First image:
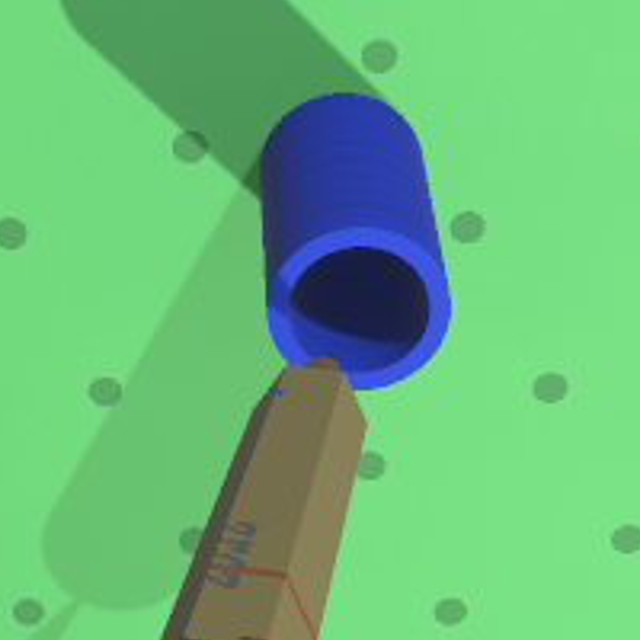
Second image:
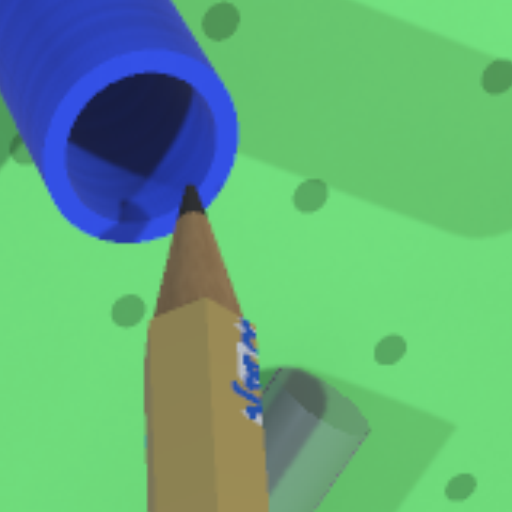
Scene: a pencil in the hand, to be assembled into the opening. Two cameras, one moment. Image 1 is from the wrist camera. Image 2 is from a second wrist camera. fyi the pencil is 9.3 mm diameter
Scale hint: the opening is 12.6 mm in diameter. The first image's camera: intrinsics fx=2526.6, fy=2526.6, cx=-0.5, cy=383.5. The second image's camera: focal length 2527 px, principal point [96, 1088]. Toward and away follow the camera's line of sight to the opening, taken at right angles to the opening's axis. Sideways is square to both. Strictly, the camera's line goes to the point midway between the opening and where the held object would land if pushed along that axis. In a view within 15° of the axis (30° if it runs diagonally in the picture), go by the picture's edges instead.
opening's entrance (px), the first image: [358, 310]
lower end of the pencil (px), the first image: [328, 357]
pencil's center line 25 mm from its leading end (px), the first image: [304, 433]
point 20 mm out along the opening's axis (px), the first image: [372, 421]
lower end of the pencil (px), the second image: [190, 189]
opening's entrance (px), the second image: [141, 149]
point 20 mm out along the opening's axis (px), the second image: [210, 274]
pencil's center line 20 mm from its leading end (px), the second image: [199, 349]
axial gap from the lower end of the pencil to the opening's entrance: 2.4 mm
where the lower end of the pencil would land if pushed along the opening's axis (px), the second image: [182, 174]
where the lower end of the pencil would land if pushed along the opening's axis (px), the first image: [327, 345]
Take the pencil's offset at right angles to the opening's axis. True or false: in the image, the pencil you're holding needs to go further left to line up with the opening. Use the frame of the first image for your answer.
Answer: False
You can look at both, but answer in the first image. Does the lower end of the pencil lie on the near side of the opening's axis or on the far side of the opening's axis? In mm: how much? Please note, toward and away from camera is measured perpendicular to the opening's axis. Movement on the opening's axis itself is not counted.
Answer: 3.1 mm to the far side
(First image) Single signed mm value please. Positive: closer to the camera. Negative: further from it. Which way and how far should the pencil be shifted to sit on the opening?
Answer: 3.1
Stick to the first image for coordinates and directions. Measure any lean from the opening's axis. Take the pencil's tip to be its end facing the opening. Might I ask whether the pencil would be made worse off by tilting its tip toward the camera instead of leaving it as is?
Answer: No
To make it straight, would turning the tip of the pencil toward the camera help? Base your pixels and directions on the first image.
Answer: Yes
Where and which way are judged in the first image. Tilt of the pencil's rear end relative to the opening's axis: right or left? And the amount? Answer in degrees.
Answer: 5° left
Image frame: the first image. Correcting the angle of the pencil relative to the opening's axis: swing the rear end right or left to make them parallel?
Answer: right
